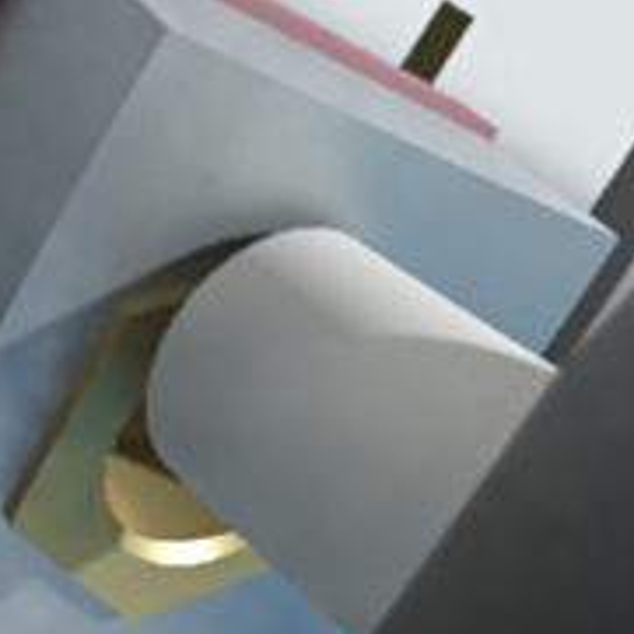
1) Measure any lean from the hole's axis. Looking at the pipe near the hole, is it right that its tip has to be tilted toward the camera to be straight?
Yes
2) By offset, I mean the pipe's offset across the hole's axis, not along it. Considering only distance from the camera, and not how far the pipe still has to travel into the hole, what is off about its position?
It is too close to the camera
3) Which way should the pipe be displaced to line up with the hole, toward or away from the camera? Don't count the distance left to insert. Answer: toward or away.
away
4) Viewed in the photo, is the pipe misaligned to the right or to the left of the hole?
Right
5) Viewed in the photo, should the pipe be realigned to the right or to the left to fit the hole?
Left
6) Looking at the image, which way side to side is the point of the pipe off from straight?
Left
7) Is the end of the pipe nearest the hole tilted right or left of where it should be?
left
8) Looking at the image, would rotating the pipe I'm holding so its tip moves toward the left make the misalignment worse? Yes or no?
Yes
